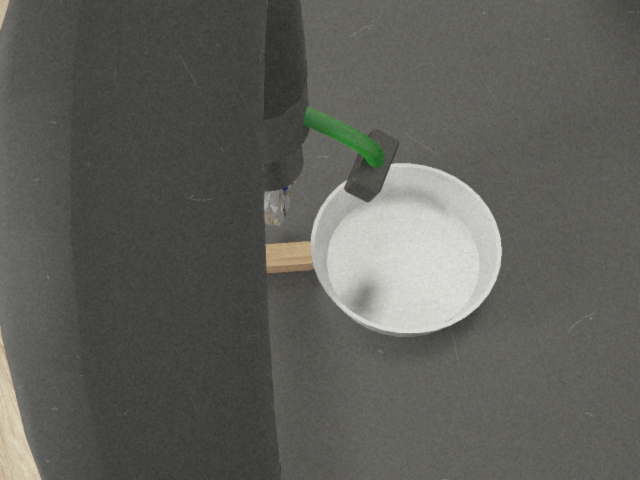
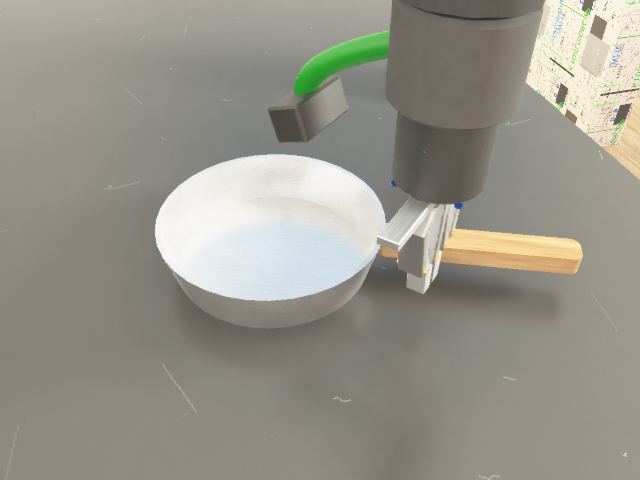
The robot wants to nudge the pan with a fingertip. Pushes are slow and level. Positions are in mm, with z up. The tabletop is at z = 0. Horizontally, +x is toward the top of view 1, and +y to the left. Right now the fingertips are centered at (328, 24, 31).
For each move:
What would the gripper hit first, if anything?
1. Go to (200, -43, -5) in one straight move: The pan
